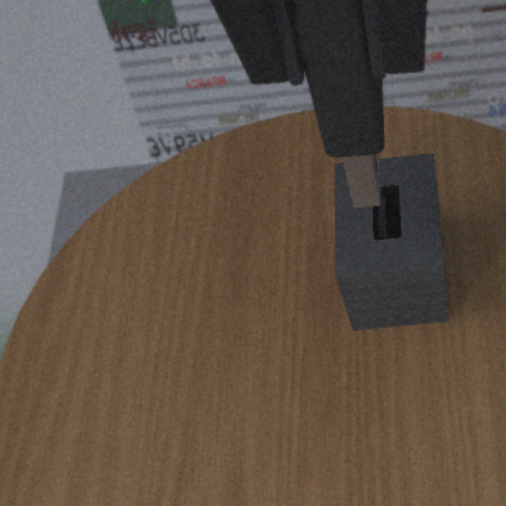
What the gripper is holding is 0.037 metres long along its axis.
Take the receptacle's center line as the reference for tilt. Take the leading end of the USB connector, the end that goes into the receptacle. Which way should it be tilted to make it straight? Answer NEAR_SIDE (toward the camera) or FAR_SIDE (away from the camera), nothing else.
NEAR_SIDE
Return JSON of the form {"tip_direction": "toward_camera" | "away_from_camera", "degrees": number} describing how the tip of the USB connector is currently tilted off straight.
{"tip_direction": "away_from_camera", "degrees": 3}
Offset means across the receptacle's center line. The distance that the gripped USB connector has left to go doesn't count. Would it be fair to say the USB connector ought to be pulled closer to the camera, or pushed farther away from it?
pushed
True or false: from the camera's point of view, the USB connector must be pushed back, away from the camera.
True
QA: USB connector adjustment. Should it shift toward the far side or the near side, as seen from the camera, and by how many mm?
Far side, 1.9 mm
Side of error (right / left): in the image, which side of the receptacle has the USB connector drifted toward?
Left
